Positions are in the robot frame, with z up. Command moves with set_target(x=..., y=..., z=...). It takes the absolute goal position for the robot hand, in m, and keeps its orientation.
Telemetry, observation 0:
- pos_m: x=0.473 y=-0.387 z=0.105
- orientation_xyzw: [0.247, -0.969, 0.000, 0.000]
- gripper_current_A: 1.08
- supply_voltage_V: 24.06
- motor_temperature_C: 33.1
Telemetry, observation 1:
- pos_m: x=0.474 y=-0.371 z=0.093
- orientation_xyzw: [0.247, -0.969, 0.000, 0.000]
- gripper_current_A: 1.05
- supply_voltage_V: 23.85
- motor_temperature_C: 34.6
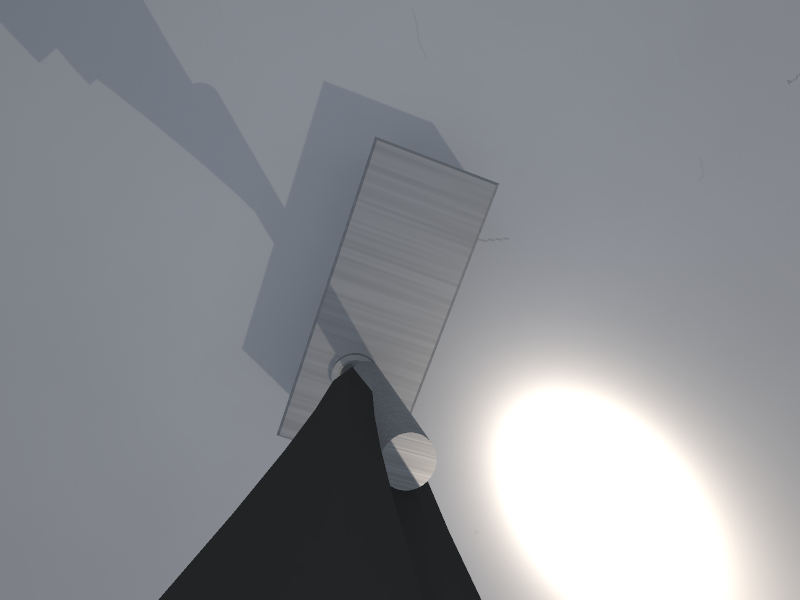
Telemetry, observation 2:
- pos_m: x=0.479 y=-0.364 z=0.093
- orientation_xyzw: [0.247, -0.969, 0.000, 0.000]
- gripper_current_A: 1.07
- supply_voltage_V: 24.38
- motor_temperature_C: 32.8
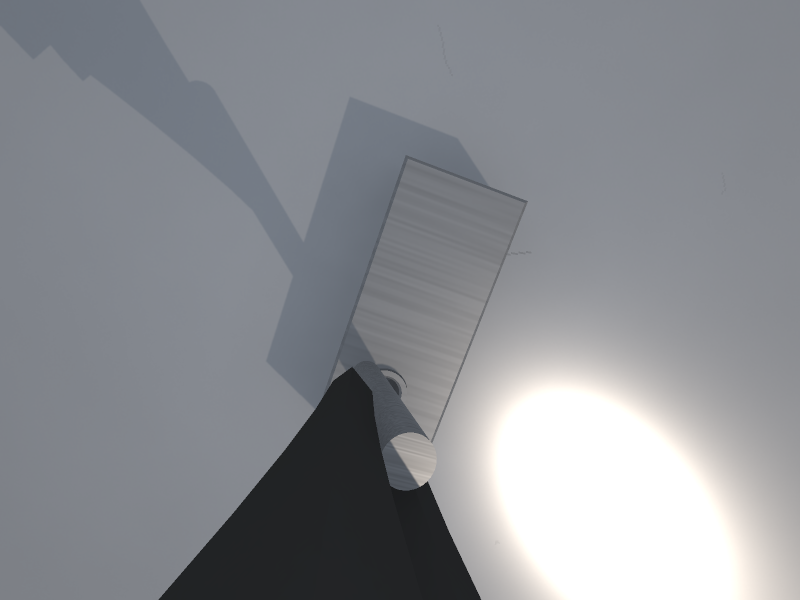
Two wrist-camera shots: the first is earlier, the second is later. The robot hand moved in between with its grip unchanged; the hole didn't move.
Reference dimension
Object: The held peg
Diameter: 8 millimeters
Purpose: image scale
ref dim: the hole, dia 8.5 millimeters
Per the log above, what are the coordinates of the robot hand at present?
x=0.479 y=-0.364 z=0.093
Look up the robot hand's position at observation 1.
x=0.474 y=-0.371 z=0.093
